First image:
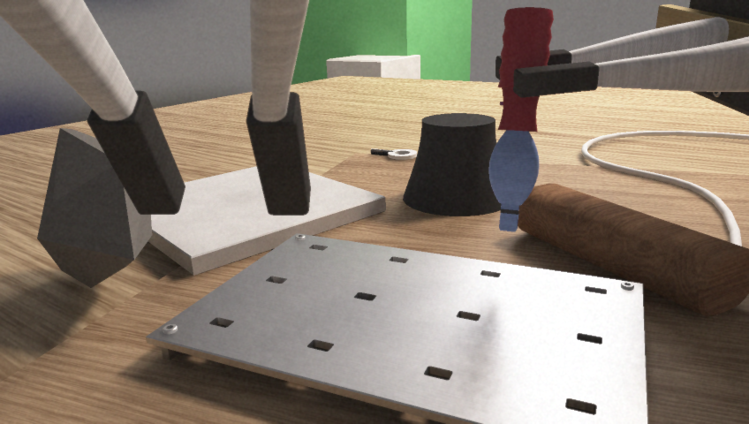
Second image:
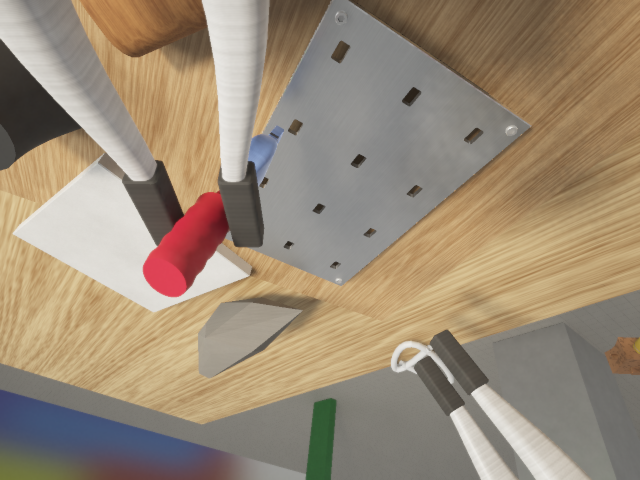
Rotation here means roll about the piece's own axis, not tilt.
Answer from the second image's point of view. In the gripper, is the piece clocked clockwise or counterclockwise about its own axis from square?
clockwise
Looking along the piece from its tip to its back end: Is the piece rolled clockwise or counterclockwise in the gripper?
counterclockwise
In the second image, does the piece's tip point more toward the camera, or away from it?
away
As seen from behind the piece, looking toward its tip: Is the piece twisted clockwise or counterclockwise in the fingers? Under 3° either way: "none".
clockwise
